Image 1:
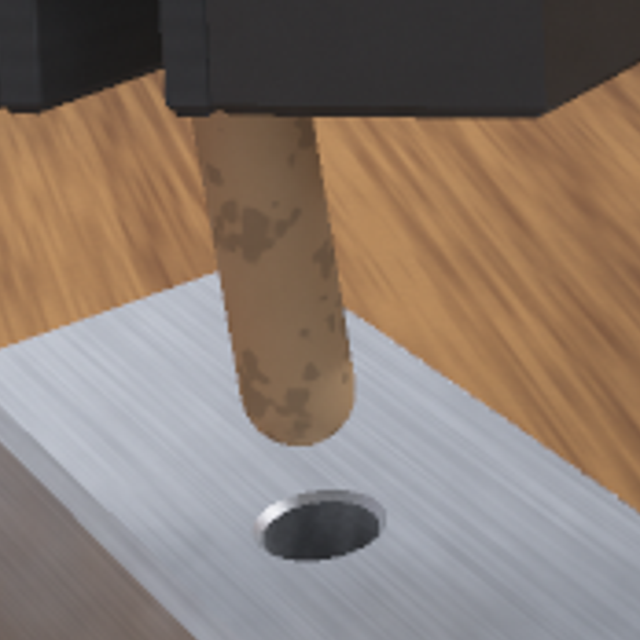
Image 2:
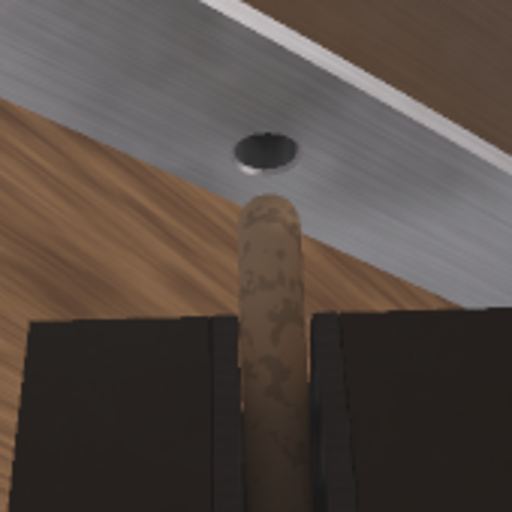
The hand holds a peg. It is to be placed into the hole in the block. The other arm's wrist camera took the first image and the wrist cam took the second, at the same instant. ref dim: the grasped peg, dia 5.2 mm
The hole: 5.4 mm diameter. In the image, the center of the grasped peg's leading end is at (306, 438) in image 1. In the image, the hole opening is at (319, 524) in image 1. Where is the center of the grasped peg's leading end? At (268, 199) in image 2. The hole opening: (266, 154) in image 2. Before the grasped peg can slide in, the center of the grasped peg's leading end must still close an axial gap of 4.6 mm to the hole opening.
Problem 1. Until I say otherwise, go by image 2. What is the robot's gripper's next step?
It's lined up and straight, so push it straight in.
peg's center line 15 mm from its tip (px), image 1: (255, 138)
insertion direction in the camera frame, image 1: [0.19, 0.90, 0.39]
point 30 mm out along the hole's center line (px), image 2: (279, 484)
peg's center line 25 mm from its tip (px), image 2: (278, 479)
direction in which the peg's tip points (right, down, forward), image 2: [-0.04, -0.87, 0.50]
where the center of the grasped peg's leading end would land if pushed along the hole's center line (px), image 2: (266, 154)
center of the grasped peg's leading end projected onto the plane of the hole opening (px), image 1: (320, 524)
